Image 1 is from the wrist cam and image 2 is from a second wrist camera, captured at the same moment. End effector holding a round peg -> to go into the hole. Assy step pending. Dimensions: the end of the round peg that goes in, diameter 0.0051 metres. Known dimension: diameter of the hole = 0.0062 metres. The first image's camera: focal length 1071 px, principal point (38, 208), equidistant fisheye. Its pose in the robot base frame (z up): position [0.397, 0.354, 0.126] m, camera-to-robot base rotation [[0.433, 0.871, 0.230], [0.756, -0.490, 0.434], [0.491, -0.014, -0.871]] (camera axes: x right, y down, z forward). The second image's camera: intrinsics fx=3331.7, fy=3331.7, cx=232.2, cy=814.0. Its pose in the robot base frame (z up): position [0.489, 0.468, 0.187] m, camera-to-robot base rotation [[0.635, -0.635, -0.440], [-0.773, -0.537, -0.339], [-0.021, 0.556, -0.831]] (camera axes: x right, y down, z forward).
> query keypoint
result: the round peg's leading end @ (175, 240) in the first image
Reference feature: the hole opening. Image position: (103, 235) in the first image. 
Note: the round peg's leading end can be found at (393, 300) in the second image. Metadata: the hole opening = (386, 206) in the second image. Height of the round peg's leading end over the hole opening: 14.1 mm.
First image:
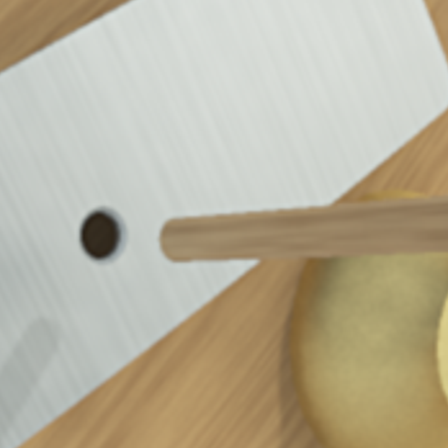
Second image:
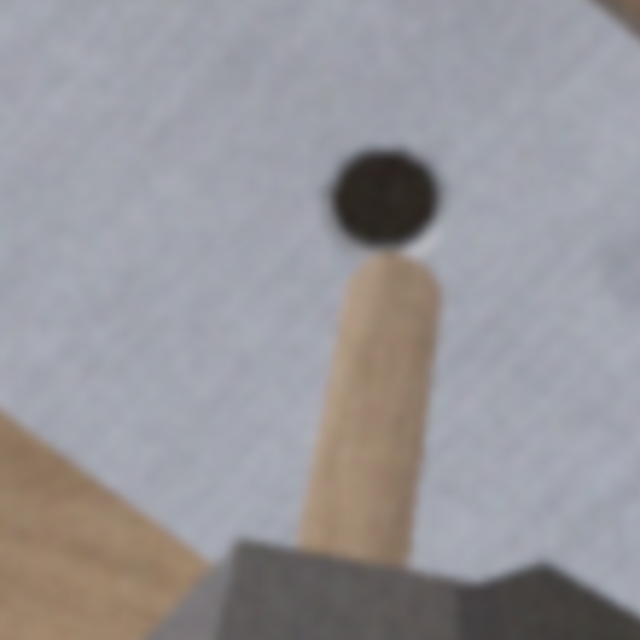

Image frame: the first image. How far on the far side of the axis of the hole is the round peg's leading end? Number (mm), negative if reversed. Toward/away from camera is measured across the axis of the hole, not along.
0.8
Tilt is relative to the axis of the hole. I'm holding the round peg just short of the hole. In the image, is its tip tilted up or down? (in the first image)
Down
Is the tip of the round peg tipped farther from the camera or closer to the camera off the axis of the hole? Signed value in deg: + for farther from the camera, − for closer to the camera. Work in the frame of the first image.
-5
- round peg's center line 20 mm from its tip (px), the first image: (308, 232)
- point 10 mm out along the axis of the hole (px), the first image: (149, 236)
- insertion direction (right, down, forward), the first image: [-0.49, 0.01, 0.87]
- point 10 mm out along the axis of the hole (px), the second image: (389, 281)
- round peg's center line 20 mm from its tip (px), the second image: (369, 452)
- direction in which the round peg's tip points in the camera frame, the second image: [0.10, -0.49, 0.86]
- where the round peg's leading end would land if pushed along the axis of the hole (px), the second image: (388, 192)
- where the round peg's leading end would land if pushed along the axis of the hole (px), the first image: (108, 238)
